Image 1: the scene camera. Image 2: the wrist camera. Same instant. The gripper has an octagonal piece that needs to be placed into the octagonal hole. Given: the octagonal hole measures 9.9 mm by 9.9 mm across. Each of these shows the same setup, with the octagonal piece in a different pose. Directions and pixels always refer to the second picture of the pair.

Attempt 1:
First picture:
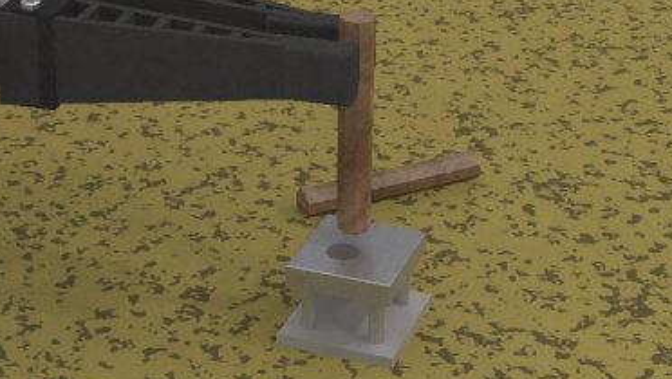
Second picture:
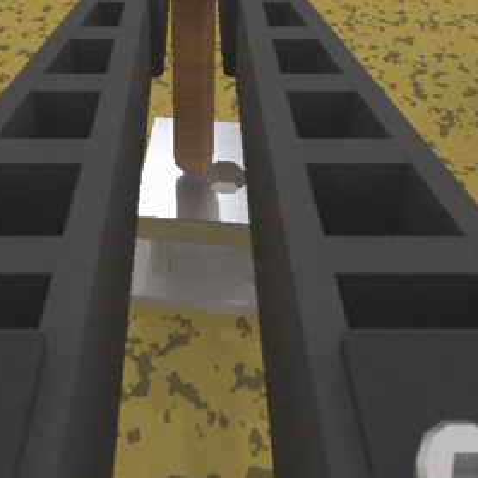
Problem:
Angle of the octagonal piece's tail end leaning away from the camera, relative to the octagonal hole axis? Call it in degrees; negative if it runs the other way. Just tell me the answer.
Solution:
0

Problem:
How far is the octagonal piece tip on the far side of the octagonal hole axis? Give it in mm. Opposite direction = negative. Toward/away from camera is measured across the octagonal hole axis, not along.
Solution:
1.0

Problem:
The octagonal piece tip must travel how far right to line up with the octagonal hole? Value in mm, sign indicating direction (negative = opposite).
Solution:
7.8

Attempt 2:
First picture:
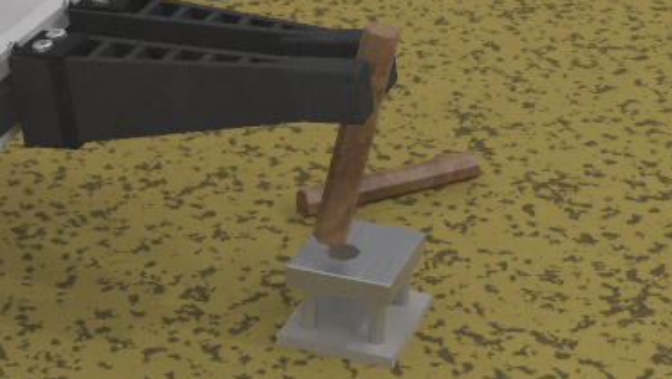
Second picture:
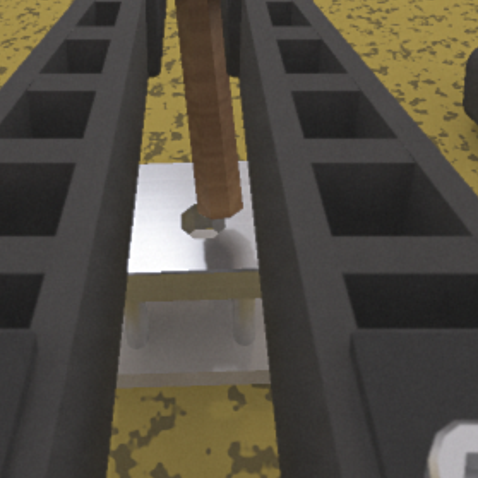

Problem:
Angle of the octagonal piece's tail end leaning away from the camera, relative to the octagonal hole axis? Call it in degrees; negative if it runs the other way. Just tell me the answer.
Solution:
11

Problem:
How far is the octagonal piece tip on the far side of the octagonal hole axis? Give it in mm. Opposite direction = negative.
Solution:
-2.8

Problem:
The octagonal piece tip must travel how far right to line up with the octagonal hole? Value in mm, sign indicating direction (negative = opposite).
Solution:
-3.9

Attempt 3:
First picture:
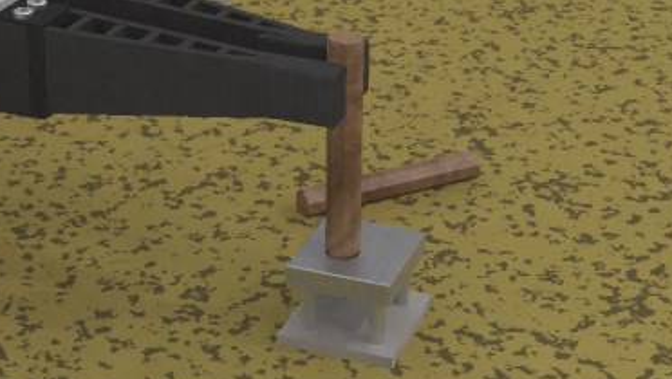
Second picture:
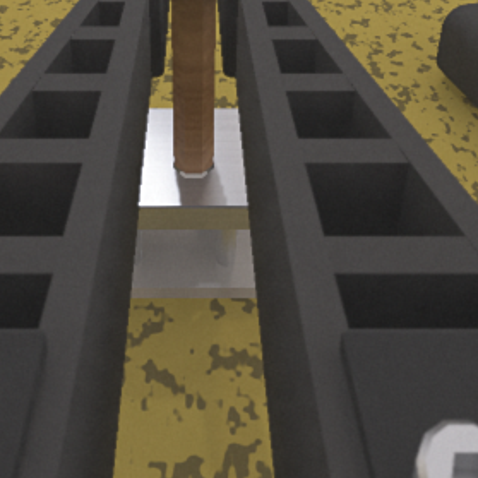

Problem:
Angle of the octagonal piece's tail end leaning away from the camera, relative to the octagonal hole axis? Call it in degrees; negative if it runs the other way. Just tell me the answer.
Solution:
0

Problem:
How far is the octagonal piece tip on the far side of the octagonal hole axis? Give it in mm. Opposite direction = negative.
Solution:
0.0

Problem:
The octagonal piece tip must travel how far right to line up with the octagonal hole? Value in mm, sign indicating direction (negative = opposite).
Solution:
0.0

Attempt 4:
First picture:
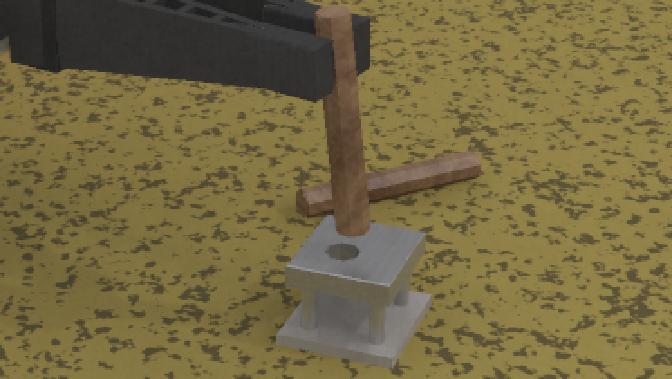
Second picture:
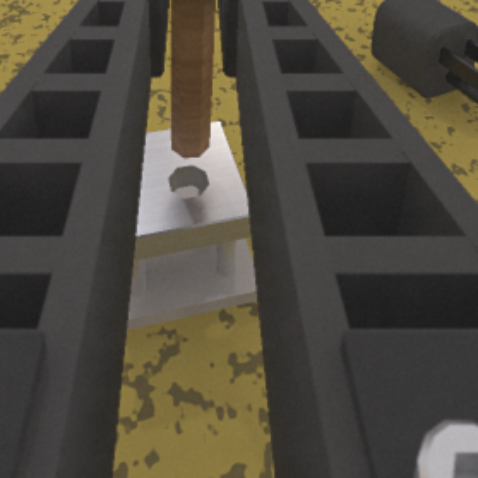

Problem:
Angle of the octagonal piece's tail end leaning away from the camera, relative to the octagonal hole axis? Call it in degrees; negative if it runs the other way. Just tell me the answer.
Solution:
-6

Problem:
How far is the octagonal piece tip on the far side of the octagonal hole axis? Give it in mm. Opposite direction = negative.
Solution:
3.8

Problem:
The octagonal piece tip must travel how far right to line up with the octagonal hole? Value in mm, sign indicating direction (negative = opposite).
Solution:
-0.4

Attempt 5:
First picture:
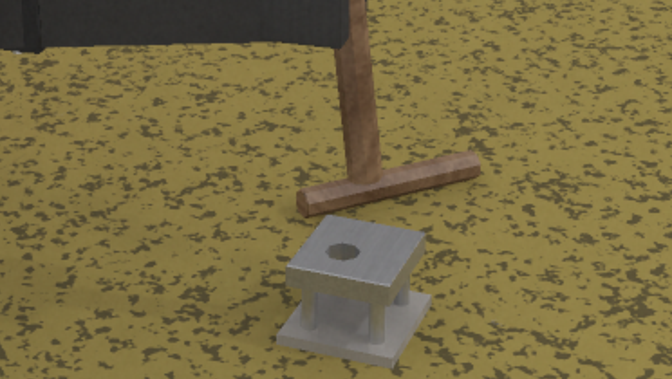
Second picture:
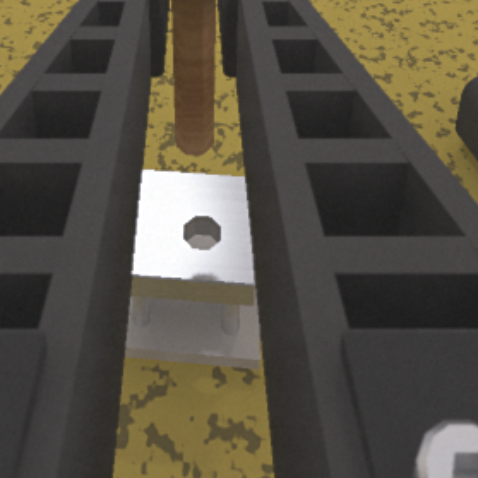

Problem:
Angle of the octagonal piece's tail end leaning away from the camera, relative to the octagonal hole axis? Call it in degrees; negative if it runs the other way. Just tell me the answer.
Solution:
-7

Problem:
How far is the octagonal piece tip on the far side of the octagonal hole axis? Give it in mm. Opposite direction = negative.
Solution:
6.1

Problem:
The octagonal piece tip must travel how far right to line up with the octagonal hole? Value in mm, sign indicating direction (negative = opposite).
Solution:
2.0

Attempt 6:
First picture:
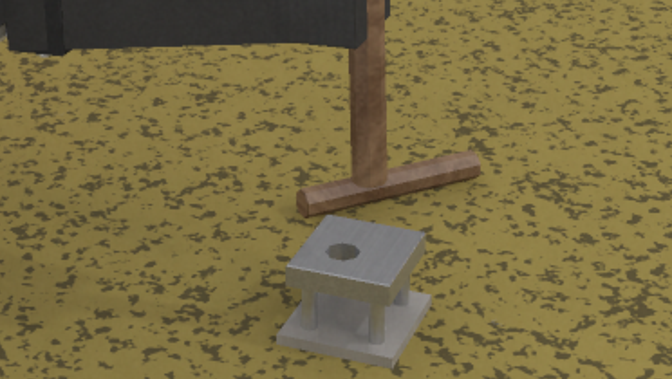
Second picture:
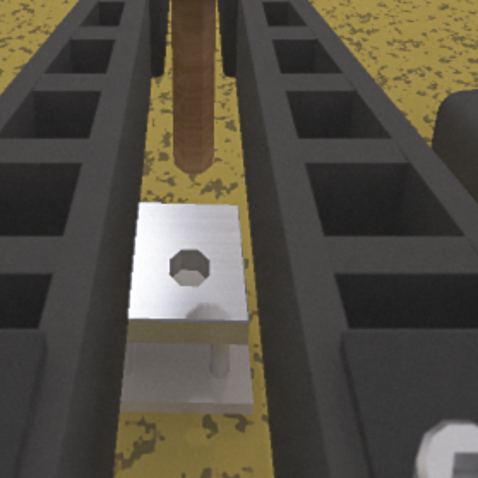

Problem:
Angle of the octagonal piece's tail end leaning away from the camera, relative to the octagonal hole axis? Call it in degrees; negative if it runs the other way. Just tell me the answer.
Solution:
-3

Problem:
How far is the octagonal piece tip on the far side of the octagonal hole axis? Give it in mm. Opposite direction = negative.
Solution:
8.1
